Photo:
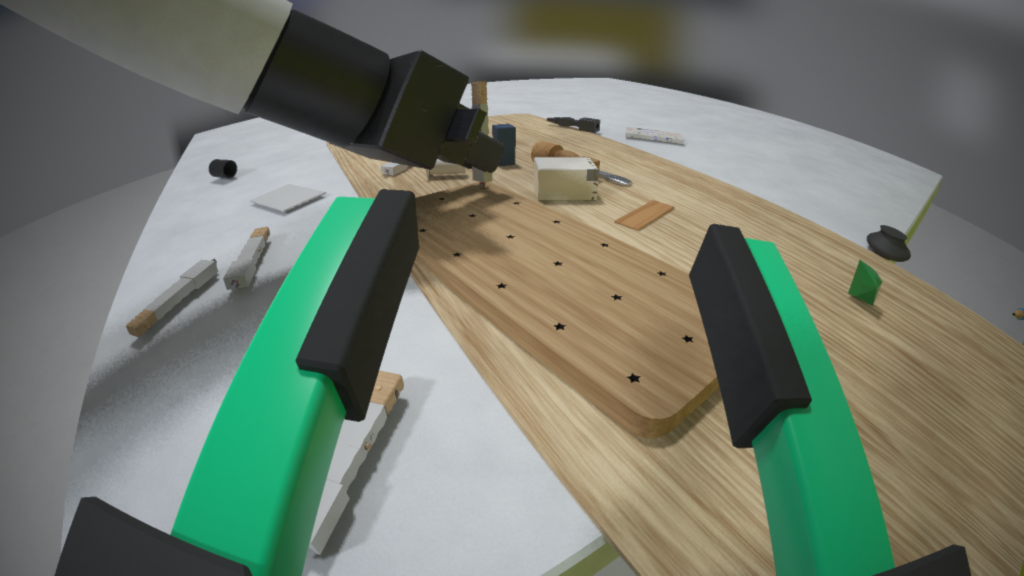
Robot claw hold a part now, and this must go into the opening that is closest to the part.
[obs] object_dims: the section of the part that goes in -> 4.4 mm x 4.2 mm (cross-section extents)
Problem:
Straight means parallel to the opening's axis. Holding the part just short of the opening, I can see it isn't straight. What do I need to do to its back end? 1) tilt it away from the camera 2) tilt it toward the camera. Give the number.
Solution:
2

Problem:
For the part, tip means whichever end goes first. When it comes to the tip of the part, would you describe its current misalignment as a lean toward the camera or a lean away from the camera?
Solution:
Toward

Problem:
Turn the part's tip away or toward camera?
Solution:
away
